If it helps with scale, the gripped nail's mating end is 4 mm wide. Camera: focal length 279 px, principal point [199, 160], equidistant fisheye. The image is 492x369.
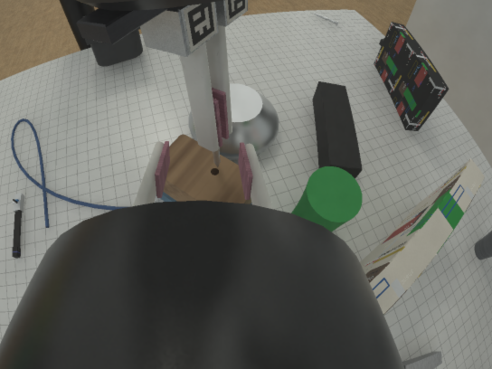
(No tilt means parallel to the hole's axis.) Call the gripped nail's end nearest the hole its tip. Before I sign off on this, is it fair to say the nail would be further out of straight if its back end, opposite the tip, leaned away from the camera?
Yes

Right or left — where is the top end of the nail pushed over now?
It is pushed over to the left.

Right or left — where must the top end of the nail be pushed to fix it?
It must be pushed to the right.

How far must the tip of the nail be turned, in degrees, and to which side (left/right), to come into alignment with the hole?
4.3 degrees, left

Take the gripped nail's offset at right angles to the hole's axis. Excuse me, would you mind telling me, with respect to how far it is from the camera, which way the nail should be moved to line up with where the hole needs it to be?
Nearer the camera

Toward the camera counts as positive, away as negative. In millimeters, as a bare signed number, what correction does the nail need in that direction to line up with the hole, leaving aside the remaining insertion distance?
3.1

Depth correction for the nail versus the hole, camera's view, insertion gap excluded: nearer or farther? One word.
nearer

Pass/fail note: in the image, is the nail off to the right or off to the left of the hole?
Off to the right
